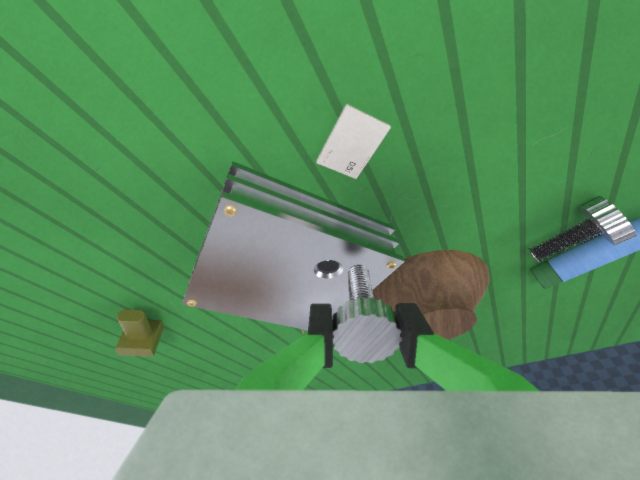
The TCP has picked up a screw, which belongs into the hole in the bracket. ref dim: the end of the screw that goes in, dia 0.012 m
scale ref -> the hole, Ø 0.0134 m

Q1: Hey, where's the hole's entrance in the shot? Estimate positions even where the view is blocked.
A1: (328, 269)
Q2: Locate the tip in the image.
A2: (358, 272)
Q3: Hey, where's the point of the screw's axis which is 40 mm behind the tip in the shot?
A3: (365, 327)
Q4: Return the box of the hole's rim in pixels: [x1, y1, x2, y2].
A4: [317, 262, 339, 276]
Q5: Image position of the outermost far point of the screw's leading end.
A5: (358, 281)
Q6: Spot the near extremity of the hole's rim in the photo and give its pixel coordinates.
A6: (327, 262)
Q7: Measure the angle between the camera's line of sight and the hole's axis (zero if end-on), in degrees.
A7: 52°
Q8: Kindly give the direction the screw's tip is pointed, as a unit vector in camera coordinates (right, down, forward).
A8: [0.04, -0.50, 0.87]
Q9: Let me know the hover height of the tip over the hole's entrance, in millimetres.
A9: 8.0 mm
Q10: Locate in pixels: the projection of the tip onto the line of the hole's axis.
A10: (329, 280)
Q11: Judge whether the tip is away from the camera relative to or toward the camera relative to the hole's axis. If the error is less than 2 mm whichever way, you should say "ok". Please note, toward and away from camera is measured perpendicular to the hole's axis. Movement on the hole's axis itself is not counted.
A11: toward
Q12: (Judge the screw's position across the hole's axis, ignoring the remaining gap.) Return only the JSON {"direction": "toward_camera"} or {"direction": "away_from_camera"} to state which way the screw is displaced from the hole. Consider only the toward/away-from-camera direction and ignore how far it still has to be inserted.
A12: {"direction": "toward_camera"}
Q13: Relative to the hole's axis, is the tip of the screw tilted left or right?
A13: right
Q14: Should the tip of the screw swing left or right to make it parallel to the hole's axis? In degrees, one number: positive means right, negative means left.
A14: -3
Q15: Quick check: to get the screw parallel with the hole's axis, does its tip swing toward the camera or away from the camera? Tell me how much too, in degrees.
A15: toward, 17°
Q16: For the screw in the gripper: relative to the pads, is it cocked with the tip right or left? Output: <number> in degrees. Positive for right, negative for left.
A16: 1
